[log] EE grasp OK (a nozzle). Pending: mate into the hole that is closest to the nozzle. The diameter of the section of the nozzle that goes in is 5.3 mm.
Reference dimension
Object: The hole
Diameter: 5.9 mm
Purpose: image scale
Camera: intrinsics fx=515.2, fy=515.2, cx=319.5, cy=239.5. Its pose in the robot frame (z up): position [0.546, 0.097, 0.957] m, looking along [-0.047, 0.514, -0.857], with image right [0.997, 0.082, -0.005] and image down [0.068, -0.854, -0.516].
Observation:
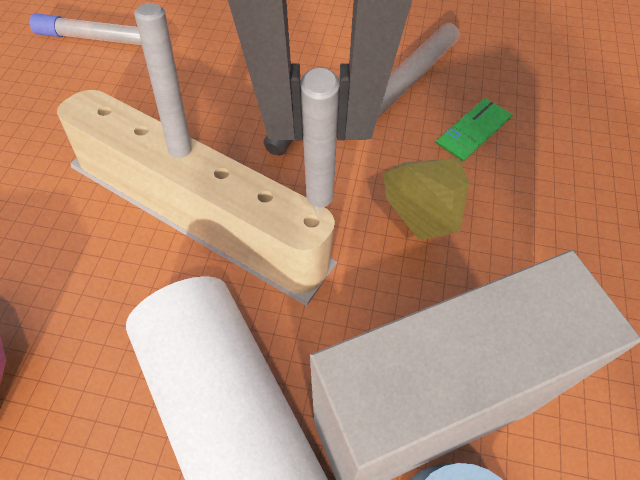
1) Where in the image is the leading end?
[319, 215]
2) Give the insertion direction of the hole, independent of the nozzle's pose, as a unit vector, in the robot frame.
[-0.05, -0.10, -0.99]
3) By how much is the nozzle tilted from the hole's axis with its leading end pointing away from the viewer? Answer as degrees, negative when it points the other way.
15
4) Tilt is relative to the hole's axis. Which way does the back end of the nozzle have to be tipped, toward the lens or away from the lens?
Away from the lens
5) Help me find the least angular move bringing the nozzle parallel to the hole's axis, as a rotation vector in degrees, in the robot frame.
[-15, 2, 1]
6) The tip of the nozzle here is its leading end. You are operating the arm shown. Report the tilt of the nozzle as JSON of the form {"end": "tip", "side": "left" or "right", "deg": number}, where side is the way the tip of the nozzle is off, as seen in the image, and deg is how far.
{"end": "tip", "side": "right", "deg": 2}
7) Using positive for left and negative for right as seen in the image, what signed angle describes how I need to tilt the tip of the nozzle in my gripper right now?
2°
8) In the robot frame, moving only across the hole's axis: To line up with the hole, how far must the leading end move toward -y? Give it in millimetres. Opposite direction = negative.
2.1
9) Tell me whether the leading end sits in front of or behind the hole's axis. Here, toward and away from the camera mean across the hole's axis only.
behind
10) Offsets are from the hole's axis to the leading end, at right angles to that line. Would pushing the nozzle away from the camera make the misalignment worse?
Yes
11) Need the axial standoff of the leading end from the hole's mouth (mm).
1.2
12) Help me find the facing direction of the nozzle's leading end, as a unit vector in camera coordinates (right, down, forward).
[0.00, 0.37, 0.93]
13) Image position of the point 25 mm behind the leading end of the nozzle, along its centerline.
[319, 183]
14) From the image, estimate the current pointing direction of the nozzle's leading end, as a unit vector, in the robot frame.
[-0.02, 0.16, -0.99]
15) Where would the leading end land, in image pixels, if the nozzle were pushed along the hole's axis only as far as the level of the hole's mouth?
[319, 217]
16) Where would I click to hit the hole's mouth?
[311, 221]
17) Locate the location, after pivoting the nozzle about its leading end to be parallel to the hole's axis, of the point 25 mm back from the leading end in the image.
[324, 167]
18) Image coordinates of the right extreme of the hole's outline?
[319, 221]
